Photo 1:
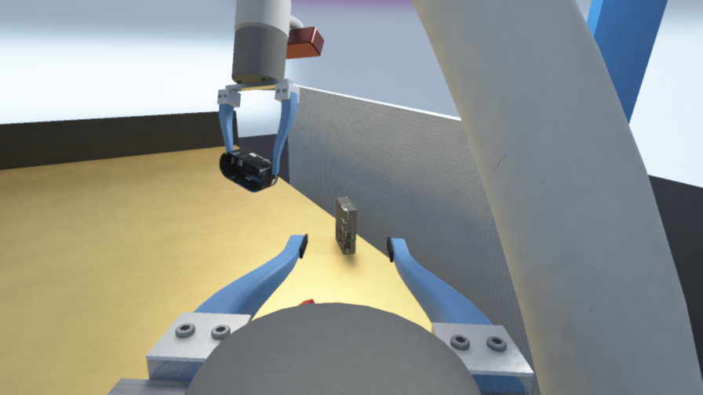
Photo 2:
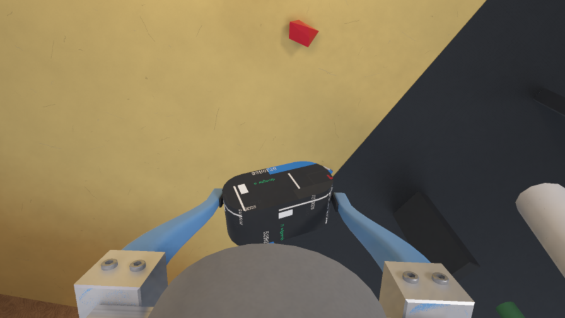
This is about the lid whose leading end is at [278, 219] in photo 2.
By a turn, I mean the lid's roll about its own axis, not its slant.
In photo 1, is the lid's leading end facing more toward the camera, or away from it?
toward
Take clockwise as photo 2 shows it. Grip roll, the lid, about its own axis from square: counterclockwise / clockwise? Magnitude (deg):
counterclockwise, 24°
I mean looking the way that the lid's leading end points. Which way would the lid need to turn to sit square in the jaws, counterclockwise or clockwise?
clockwise
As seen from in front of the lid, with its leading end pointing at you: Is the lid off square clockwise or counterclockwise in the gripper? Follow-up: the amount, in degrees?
clockwise, 24°
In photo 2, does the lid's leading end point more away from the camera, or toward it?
away
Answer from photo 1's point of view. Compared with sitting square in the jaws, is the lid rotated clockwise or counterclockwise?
clockwise
